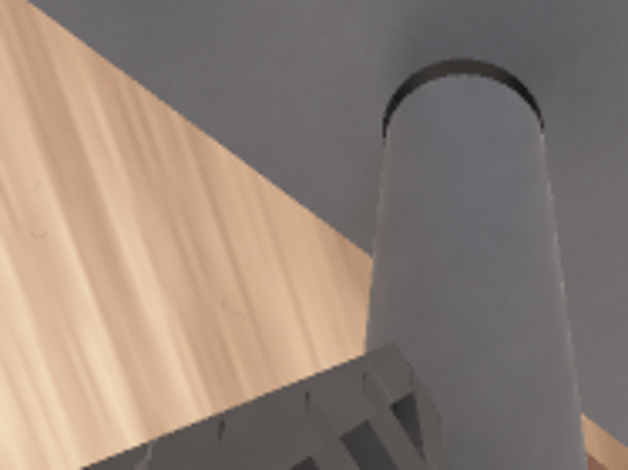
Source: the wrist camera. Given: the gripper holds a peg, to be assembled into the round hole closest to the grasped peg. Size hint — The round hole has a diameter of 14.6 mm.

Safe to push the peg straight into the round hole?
Yes. It's lined up and straight, so guide it straight in.
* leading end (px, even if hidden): (464, 139)
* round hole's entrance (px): (462, 133)
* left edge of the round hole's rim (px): (382, 133)
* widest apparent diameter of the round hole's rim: 162 px
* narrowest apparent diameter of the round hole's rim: 146 px
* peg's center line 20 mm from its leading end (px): (466, 258)
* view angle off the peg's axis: 26°
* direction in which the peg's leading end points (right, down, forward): [0.07, -0.27, 0.96]
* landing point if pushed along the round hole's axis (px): (464, 132)
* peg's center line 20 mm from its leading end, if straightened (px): (466, 258)
